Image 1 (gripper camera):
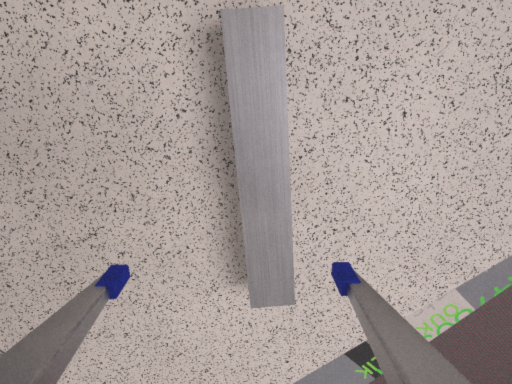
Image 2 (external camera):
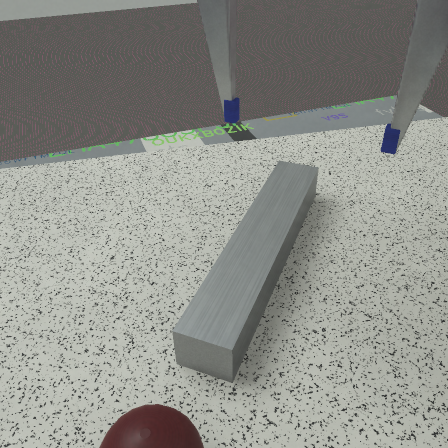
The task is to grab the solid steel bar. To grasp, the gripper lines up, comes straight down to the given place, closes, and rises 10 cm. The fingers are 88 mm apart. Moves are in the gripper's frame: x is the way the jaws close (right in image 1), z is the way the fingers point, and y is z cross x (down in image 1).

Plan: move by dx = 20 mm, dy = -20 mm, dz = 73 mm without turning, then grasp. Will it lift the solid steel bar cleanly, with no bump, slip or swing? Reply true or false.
true

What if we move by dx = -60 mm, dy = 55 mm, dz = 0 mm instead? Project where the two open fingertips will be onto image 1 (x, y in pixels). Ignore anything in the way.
(22, 367) and (201, 364)
